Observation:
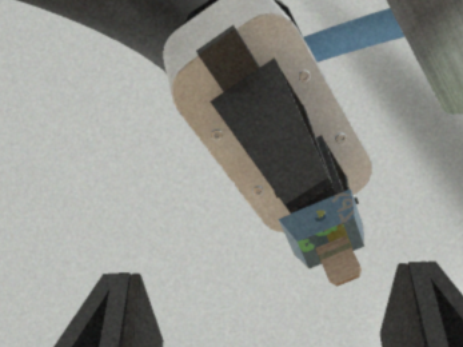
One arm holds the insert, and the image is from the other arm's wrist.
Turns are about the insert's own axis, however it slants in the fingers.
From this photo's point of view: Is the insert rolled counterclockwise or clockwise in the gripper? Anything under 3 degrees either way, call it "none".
Clockwise
